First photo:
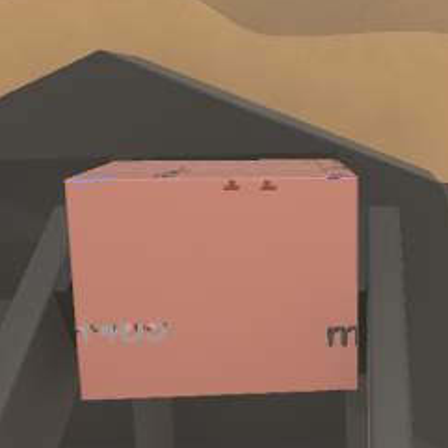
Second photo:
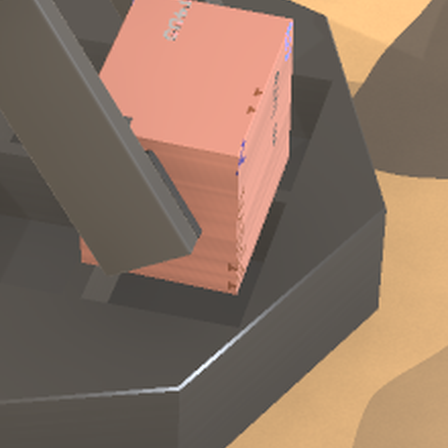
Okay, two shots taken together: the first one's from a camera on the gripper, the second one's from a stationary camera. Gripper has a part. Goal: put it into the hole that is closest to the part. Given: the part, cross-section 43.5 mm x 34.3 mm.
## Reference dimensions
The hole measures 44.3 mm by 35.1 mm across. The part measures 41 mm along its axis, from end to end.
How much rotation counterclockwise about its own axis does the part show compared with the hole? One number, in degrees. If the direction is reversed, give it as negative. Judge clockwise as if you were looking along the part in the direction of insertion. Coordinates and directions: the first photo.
-1

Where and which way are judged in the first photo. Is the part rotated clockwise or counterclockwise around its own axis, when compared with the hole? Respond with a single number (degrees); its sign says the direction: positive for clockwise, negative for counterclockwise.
1
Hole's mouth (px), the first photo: (238, 235)
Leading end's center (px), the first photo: (229, 245)
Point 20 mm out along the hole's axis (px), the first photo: (223, 253)
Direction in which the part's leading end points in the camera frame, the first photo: [-0.11, -0.20, 0.97]
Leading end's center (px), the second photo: (187, 209)
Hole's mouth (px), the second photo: (185, 249)
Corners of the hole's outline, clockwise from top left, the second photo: (136, 176), (286, 202), (239, 327), (80, 298)
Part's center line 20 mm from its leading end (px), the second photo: (186, 142)
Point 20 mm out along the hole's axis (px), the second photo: (187, 177)
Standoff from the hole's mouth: 11.1 mm
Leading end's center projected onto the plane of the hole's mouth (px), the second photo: (186, 248)
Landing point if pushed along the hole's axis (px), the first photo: (237, 235)

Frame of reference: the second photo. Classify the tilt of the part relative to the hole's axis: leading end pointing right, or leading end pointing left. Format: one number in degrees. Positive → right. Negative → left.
1
